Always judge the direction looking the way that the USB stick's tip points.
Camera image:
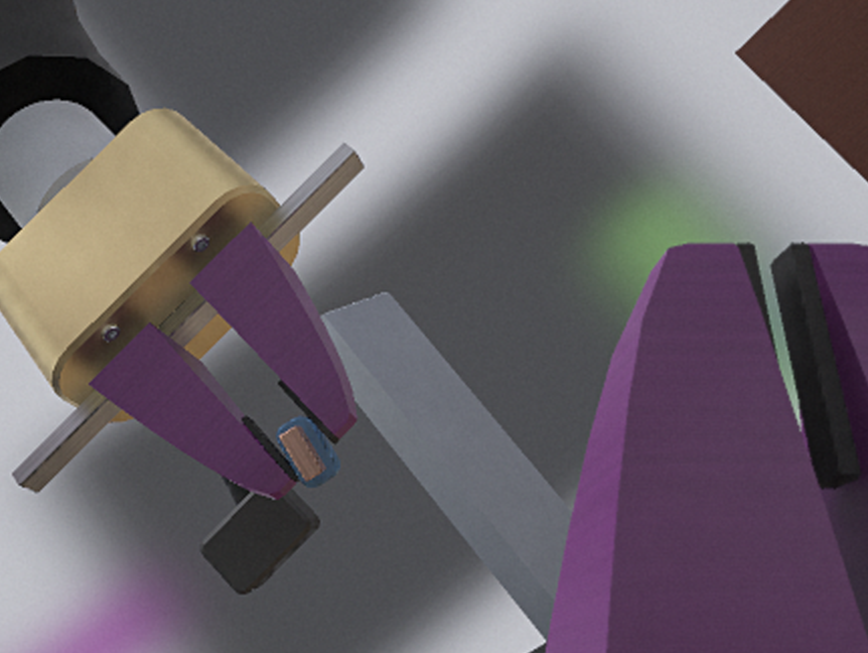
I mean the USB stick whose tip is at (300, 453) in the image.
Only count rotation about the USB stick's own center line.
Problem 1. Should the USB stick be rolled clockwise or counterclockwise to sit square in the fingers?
clockwise
